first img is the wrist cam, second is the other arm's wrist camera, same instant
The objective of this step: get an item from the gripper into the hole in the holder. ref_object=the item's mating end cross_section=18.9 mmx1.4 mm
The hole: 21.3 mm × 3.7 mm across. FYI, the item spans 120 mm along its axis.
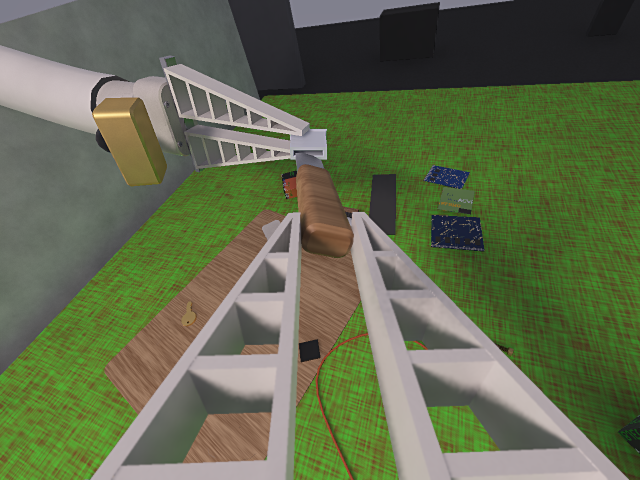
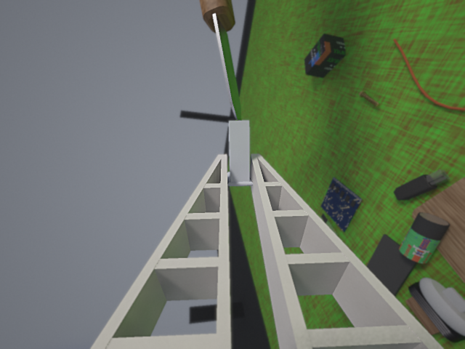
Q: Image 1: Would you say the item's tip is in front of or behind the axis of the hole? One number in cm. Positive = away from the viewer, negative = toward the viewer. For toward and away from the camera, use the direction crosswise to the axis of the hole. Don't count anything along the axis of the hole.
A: 0.0
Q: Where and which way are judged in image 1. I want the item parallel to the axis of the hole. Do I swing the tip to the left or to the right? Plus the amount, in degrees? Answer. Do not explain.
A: right, 4°
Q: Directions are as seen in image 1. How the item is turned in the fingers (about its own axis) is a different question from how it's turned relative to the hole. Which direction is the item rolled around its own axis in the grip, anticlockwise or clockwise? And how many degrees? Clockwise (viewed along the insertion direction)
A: clockwise, 17°
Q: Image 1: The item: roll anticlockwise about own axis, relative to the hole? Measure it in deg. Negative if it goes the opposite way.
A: -17
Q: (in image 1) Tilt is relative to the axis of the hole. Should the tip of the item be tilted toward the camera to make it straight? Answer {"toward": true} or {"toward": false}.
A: {"toward": true}
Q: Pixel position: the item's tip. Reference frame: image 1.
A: (307, 154)
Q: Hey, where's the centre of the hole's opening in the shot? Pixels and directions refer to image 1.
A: (308, 153)
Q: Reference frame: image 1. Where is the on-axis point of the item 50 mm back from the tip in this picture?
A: (313, 178)
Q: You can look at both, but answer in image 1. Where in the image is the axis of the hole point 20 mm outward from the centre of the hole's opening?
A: (308, 166)
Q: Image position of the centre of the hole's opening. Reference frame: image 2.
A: (237, 122)
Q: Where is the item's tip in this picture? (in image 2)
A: (238, 120)
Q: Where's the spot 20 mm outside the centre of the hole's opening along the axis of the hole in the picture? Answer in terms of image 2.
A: (237, 82)
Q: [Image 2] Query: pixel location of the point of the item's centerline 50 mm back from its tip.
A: (219, 19)
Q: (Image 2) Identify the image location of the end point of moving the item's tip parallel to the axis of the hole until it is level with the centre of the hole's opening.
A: (238, 122)
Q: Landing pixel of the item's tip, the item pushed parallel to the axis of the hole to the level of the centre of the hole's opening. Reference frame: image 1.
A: (307, 154)
